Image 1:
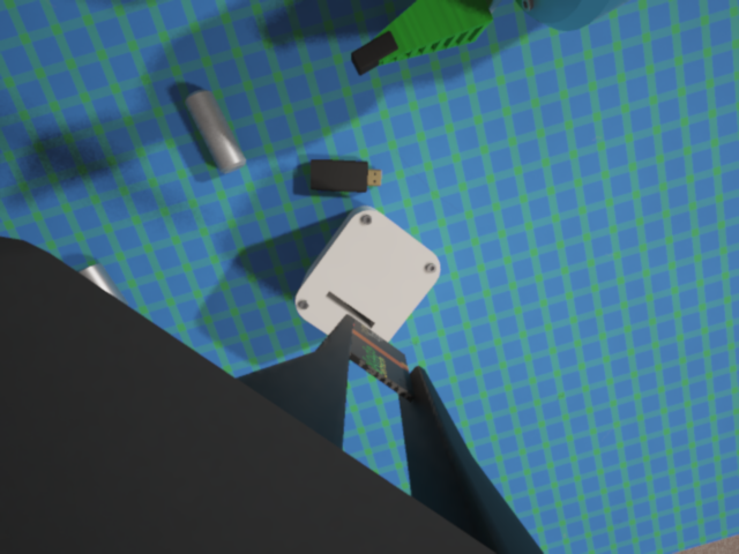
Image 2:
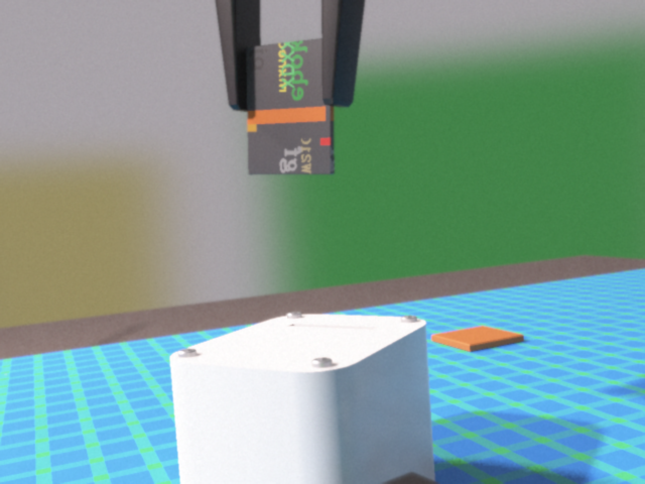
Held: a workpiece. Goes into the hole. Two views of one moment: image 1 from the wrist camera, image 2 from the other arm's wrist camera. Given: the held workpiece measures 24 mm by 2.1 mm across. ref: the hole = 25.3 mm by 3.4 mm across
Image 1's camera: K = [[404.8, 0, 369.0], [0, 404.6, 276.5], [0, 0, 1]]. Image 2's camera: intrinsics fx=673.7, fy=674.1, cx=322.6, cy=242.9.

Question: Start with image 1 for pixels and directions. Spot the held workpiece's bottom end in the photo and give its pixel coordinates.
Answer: (375, 336)
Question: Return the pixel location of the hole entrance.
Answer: (350, 310)
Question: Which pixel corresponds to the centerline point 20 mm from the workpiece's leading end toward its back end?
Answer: (376, 358)
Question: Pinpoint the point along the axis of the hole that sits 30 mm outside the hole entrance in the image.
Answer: (351, 334)
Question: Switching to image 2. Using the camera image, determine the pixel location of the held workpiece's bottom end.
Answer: (290, 174)
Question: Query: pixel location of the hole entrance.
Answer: (331, 326)
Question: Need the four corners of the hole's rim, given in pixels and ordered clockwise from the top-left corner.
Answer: (286, 326), (293, 323), (378, 326), (372, 329)
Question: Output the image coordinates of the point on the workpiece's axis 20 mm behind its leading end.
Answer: (289, 92)
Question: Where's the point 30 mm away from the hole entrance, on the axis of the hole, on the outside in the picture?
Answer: (323, 210)
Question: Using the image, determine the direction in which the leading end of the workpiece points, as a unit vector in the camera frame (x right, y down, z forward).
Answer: [0.00, 0.99, 0.10]
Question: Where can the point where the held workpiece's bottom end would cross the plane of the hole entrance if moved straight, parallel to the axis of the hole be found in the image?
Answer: (301, 331)
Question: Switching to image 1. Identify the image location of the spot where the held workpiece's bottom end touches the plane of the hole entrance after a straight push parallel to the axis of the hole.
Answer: (368, 304)
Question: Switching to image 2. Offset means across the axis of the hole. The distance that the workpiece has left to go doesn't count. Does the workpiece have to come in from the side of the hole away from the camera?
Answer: No
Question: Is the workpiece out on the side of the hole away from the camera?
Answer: No
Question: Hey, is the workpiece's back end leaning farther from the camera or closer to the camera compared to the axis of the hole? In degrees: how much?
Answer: 2° closer
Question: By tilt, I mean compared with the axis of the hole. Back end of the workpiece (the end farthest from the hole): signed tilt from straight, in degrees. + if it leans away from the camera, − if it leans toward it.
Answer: -2°
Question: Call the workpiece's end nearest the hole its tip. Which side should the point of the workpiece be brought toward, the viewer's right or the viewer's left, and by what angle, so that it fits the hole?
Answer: The viewer's right, 4°
